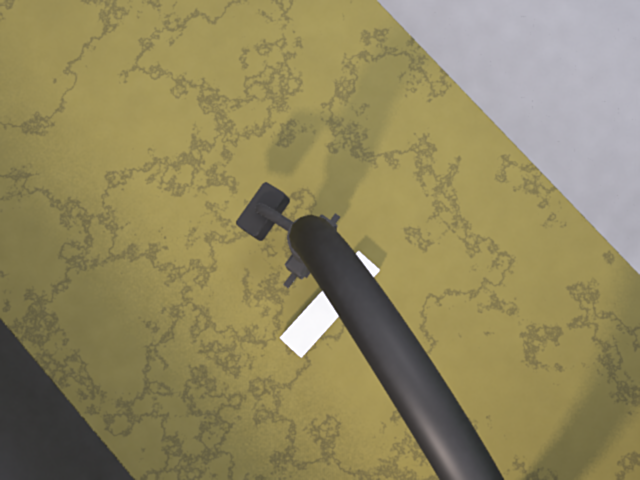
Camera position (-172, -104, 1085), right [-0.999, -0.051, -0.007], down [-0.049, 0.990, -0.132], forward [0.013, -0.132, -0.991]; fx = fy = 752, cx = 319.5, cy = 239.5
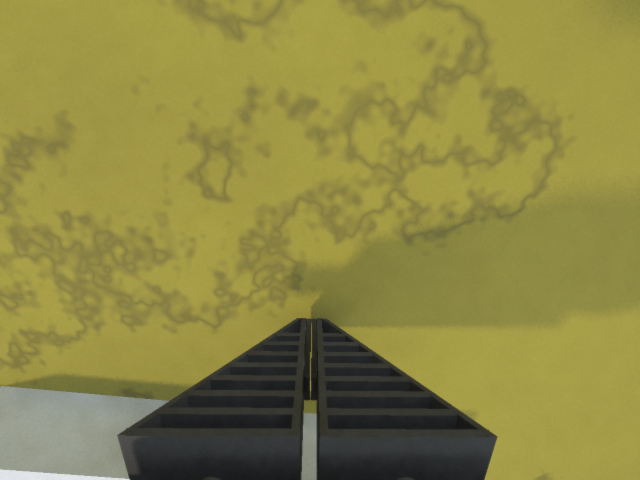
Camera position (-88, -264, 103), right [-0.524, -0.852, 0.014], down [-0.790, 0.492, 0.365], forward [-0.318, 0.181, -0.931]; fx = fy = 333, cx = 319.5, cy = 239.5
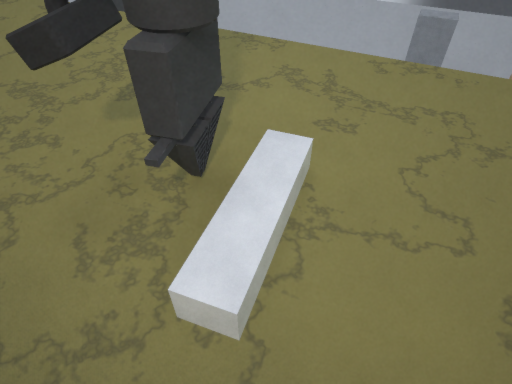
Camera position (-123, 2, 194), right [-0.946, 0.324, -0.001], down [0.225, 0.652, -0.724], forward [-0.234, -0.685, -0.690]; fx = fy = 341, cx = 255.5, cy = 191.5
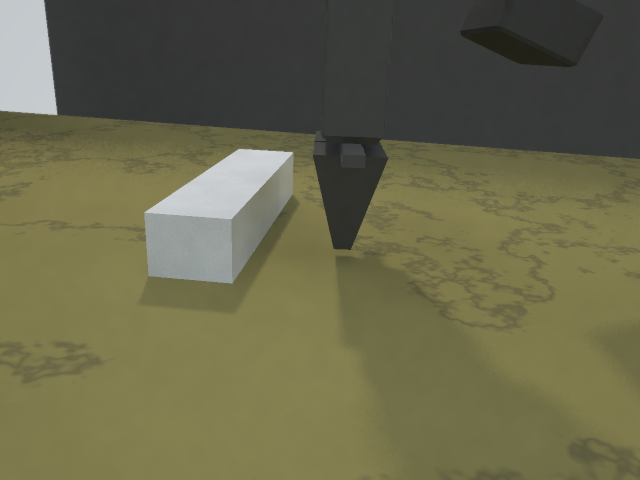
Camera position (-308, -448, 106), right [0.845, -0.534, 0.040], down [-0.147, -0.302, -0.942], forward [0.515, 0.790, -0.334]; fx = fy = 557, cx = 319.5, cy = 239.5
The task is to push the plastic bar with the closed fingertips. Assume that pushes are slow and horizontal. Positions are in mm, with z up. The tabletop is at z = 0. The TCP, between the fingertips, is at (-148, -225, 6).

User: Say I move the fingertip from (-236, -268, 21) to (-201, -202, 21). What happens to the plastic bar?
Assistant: It slides along with almost no turn.
